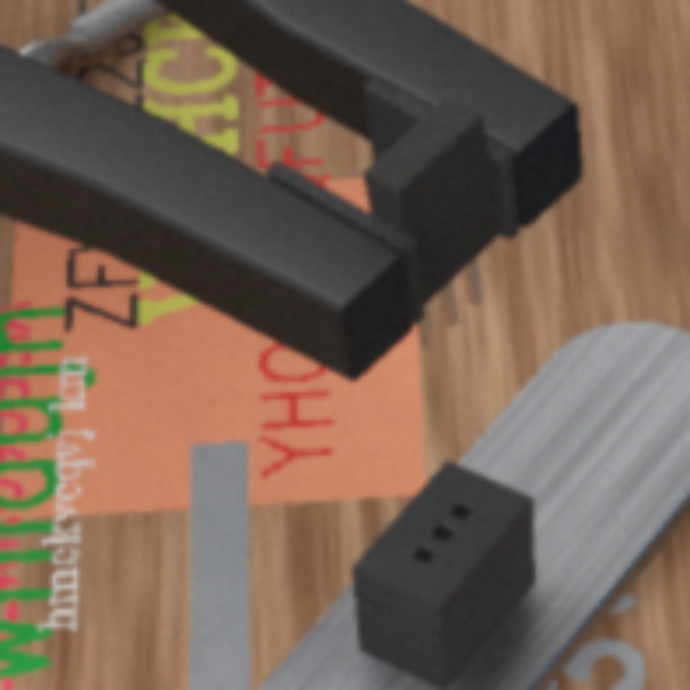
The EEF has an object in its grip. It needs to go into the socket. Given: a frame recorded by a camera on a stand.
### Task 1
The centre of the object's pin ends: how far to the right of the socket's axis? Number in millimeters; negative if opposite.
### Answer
1.9
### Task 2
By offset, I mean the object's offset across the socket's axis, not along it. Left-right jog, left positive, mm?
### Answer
1.9 mm
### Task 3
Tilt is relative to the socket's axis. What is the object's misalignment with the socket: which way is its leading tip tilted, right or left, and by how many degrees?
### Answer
Right, 4.4 degrees
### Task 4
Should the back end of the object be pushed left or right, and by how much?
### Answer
Right, 4.4°
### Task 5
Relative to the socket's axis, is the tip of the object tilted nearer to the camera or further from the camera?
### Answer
further
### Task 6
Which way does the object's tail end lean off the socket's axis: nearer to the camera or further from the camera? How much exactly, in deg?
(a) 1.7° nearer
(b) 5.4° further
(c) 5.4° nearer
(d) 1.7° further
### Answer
c
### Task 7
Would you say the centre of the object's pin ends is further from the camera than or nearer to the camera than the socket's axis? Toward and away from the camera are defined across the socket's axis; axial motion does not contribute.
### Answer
further
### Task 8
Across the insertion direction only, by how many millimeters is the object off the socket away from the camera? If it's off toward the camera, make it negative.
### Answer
+3.7 mm
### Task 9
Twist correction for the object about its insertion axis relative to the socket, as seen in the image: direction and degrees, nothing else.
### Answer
counterclockwise 8.5°
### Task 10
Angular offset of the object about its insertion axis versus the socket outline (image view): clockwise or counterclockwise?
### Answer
clockwise
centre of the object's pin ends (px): (452, 323)
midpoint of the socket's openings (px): (443, 531)
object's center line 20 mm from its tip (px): (428, 179)
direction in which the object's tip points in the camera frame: [0.13, 0.59, 0.79]
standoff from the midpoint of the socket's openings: 25.2 mm
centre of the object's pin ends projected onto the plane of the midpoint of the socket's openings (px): (460, 504)
